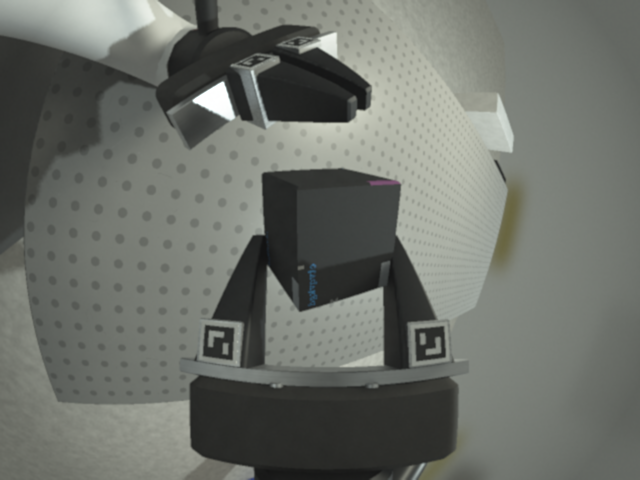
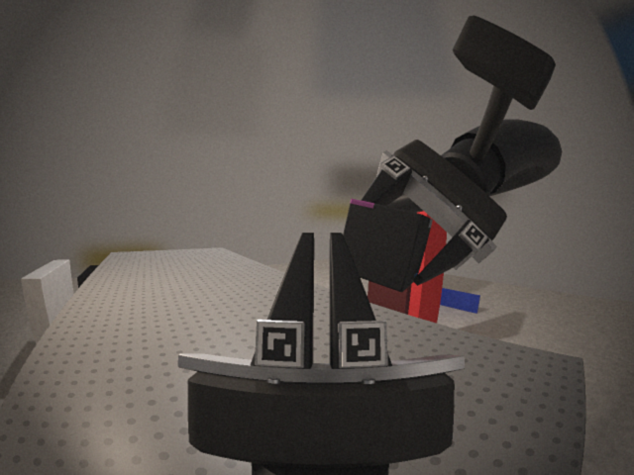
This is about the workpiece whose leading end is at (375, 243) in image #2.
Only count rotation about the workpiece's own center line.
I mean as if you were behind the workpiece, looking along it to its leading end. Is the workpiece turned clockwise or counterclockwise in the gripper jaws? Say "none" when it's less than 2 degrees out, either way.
clockwise
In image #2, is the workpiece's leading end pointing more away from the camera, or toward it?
toward
